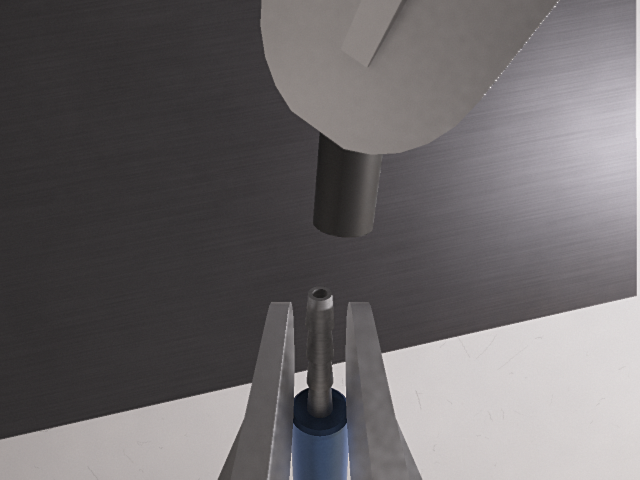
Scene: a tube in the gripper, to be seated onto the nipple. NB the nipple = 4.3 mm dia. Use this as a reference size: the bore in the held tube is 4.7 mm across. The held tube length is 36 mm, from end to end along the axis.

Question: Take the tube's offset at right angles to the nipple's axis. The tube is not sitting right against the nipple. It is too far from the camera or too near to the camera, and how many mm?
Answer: Too near to the camera, by 1.2 mm.
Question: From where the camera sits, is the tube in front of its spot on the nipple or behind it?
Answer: in front
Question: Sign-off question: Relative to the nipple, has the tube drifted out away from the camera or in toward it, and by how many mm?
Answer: In toward the camera, 1.2 mm
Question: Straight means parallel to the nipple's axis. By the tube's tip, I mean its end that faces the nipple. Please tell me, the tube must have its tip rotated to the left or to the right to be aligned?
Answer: To the right.
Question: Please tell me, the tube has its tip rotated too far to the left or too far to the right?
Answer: Too far to the left.
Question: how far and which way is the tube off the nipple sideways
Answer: 2.8 mm right
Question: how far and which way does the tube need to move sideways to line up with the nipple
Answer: 2.8 mm left
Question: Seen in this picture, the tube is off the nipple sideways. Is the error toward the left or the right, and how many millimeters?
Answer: Toward the right, 2.8 mm
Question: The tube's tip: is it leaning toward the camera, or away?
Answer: toward
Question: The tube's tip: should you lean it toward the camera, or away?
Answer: away
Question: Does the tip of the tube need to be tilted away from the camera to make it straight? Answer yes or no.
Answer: yes
